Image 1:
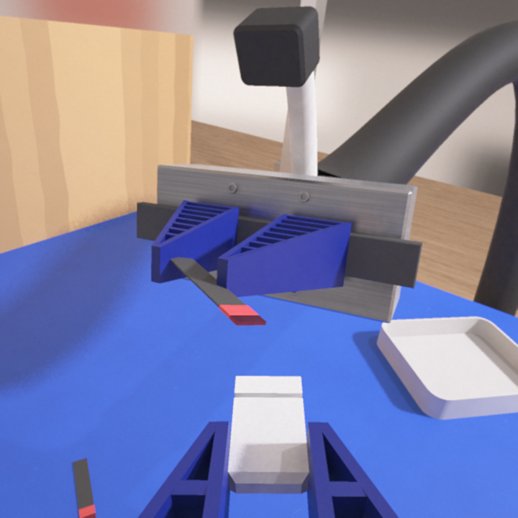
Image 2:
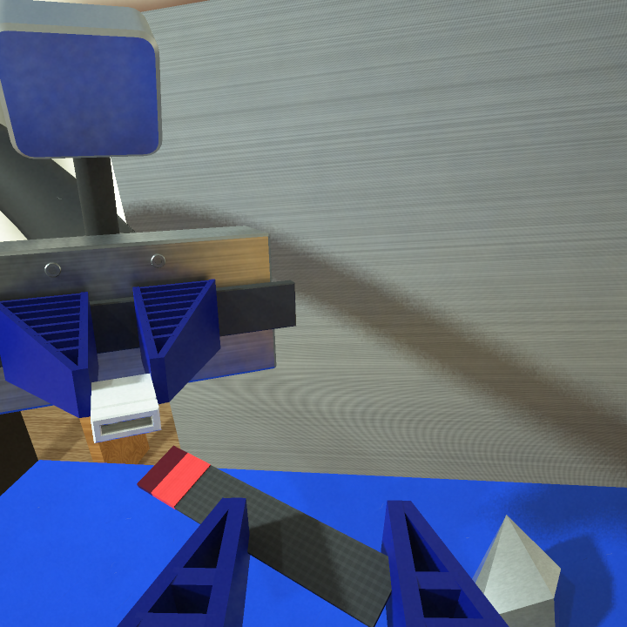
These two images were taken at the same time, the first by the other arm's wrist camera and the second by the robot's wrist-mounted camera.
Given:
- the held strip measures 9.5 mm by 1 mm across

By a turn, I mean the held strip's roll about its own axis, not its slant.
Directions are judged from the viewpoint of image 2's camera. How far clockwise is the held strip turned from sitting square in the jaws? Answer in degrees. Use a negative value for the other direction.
-19
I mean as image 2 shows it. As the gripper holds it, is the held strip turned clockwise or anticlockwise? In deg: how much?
Anticlockwise, 19 deg
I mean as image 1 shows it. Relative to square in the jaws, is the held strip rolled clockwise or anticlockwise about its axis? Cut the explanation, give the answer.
Clockwise
